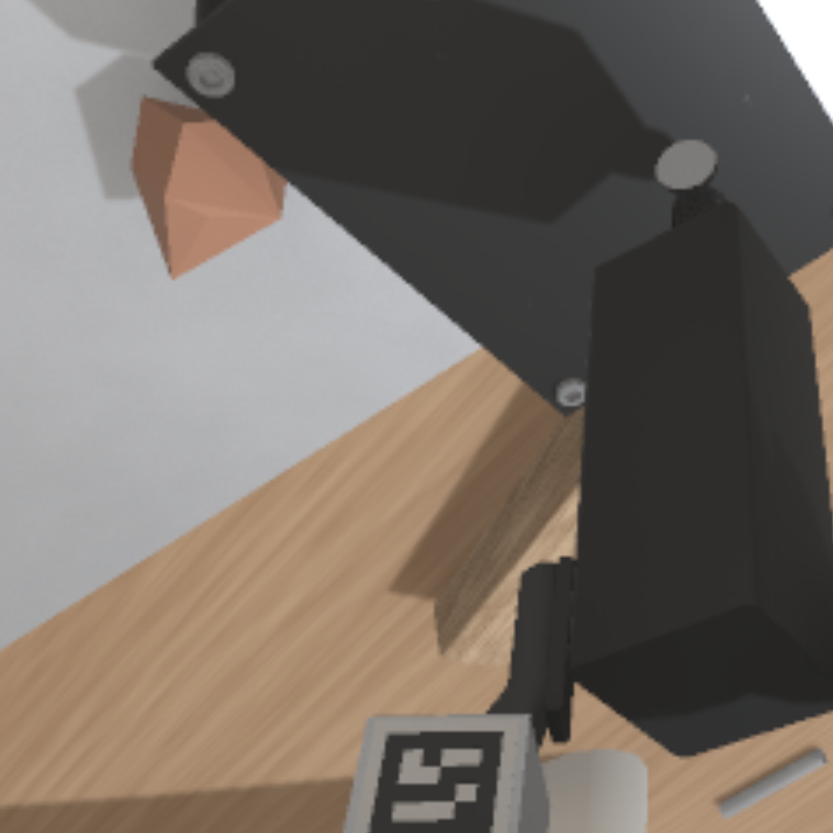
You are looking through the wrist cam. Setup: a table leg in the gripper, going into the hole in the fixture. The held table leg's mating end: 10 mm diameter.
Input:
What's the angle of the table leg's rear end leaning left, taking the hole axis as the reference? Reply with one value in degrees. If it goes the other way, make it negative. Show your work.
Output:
Tip at (700, 208)
50 mm back along its center line: (706, 423)
If it were straight, that would be at (782, 417)
The difference has a component of 71.7 px left
At about 7.01 px/mm, that's 71.7 / 7.01 = 10.2 mm
Its rear end leans asin(10.2 / 50) = 12° that way, so its tip points right
Answer: 12
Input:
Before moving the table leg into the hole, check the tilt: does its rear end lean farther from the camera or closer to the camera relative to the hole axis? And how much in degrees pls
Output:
4° closer
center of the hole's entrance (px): (687, 168)
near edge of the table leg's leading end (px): (692, 185)
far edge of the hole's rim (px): (696, 192)
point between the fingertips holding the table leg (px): (710, 573)
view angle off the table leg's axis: 36°
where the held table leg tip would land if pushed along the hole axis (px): (685, 169)
